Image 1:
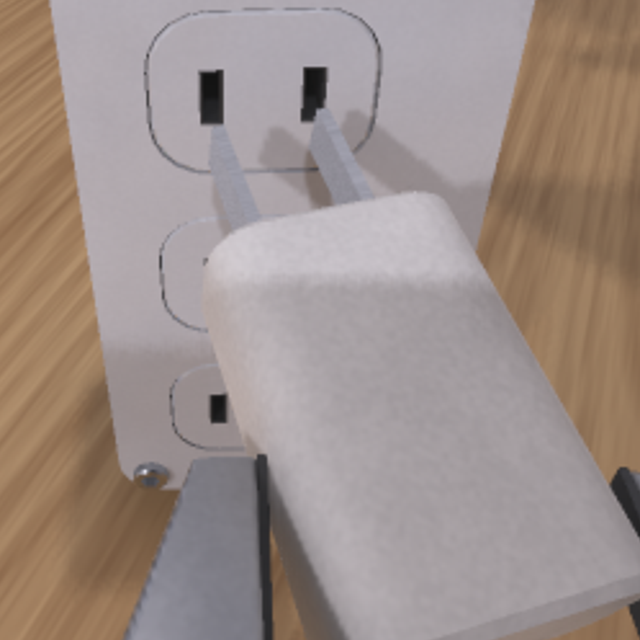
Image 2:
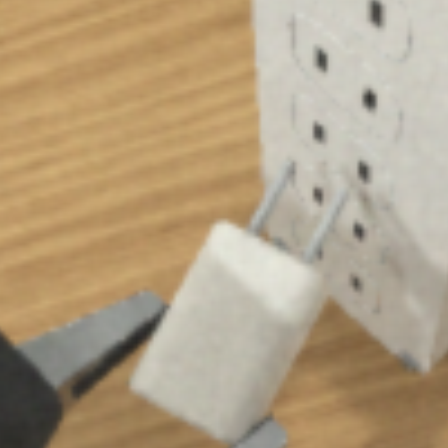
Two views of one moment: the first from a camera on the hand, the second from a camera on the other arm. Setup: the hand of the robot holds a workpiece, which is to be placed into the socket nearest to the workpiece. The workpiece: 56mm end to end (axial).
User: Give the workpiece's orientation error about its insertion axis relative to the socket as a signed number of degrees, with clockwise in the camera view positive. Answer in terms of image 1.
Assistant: 2°

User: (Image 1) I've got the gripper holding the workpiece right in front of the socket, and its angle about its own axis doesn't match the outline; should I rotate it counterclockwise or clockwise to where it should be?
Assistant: Rotate it 2° counterclockwise.

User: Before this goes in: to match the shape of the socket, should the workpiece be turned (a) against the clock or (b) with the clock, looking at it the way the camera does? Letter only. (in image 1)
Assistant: a

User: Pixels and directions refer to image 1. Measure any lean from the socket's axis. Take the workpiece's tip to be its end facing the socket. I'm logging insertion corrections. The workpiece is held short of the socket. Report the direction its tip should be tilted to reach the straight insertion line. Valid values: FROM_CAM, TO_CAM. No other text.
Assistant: FROM_CAM

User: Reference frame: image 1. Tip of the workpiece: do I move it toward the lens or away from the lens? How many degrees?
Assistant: Away from the lens, 17°

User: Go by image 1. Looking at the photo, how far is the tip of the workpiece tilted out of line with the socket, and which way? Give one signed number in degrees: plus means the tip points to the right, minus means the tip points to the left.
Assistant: -12°

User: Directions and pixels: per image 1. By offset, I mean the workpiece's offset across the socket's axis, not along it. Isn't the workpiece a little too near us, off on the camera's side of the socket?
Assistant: No

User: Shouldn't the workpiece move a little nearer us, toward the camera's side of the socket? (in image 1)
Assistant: Yes

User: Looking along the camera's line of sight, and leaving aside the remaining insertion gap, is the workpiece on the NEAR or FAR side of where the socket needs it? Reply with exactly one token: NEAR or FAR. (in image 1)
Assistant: FAR
